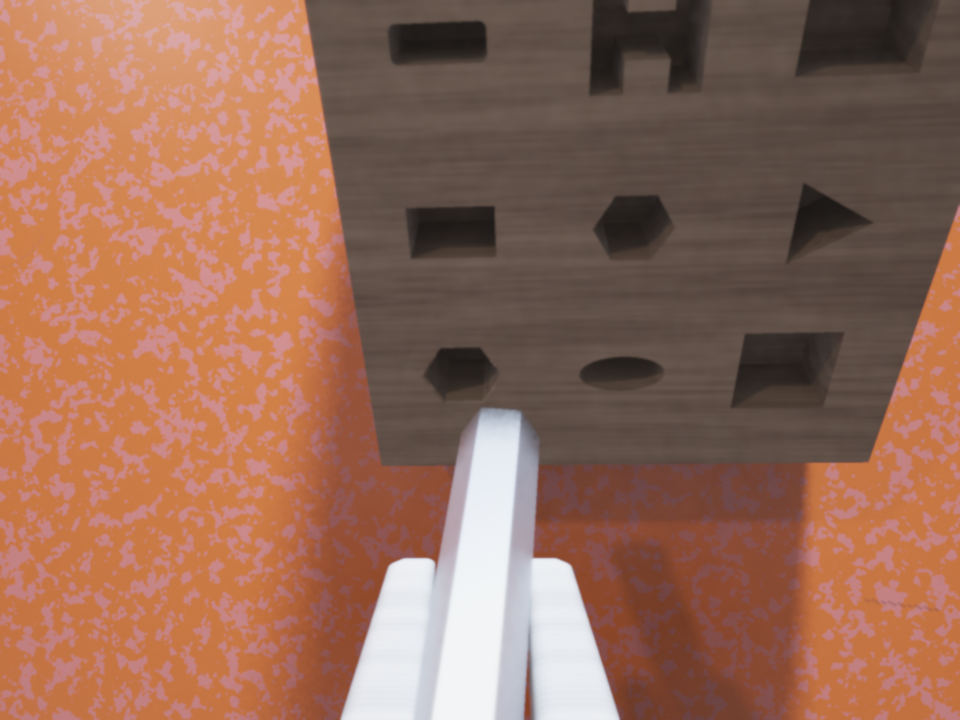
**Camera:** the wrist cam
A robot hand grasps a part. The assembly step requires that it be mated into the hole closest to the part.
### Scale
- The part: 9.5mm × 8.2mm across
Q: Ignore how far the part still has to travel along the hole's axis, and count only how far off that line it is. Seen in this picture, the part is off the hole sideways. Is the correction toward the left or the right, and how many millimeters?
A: Toward the left, 5.3 mm

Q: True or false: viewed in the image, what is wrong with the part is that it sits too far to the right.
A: True

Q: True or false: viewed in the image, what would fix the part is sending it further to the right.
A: False

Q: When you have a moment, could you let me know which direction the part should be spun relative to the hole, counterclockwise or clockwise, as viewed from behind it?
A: Counterclockwise

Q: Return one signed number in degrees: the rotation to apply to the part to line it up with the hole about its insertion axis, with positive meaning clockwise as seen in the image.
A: -3

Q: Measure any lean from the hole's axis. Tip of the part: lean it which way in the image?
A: Left

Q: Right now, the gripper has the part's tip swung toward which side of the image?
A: Right
